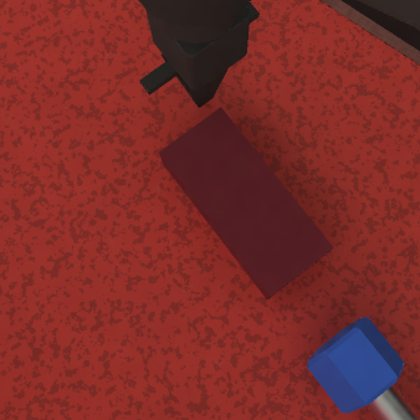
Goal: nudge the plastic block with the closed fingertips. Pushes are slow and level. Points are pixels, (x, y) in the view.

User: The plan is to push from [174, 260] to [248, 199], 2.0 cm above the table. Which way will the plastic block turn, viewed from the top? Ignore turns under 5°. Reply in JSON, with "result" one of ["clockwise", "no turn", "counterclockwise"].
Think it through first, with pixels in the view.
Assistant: In the view, it goes mostly right.
The center of mass is at [244, 204].
The push's line passes through the center of mass.
Pushing right, through the center of mass, slides it with almost no turn.
Answer: {"result": "no turn"}
